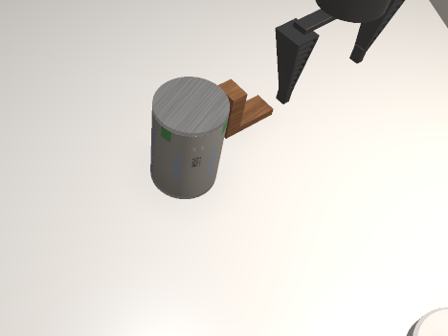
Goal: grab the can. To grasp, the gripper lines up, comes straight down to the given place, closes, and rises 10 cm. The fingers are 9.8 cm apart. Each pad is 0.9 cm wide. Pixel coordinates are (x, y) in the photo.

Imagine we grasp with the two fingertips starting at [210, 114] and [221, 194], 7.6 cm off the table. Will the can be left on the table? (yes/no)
yes
